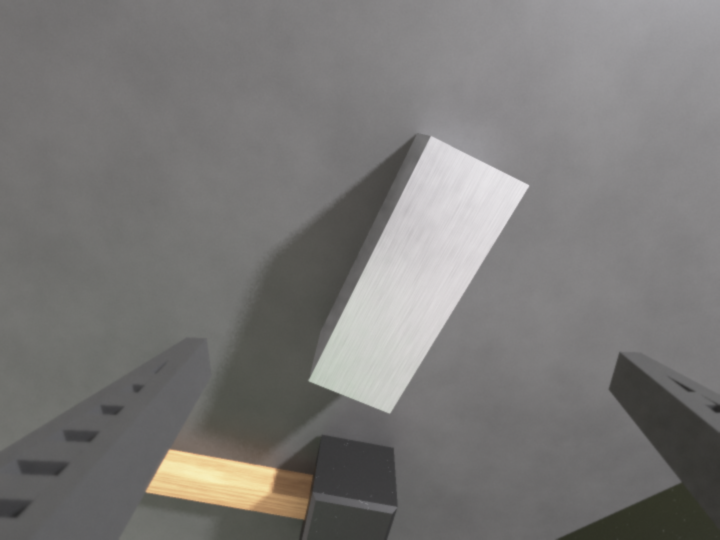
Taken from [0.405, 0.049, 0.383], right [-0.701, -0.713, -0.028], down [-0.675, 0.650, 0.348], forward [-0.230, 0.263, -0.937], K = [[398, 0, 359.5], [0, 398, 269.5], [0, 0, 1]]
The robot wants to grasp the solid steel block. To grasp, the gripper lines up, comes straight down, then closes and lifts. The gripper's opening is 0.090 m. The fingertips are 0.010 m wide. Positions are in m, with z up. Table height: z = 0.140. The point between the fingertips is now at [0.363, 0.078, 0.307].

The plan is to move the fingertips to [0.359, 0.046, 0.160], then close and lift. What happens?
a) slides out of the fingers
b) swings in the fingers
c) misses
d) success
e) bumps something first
b
